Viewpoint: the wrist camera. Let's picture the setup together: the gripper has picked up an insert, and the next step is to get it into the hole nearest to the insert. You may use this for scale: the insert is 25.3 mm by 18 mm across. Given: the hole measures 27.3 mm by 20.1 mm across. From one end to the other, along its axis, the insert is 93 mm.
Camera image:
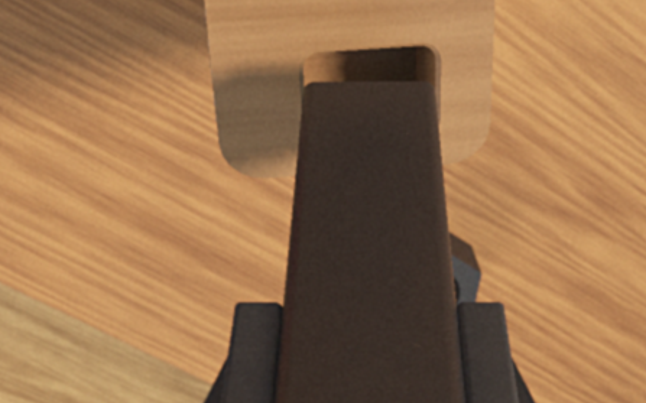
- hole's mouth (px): x=371, y=95
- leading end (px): x=369, y=122
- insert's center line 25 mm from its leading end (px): x=369, y=194
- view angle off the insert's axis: 31°
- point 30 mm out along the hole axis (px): x=390, y=164
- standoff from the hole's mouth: 0.0167 m
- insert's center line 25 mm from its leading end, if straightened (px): x=386, y=186
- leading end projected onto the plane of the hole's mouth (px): x=359, y=86
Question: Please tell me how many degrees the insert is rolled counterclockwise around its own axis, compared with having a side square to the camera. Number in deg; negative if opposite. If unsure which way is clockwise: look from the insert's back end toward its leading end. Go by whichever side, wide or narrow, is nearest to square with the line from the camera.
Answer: 0
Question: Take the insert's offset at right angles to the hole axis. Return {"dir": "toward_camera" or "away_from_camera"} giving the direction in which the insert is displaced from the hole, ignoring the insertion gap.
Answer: {"dir": "toward_camera"}
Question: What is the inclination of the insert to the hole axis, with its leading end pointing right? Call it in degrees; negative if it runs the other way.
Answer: 8
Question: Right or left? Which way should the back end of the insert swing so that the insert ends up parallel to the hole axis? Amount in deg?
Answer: 8° right
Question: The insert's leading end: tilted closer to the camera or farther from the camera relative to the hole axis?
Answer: closer
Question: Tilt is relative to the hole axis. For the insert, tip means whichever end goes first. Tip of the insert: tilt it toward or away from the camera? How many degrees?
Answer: Away, 2°
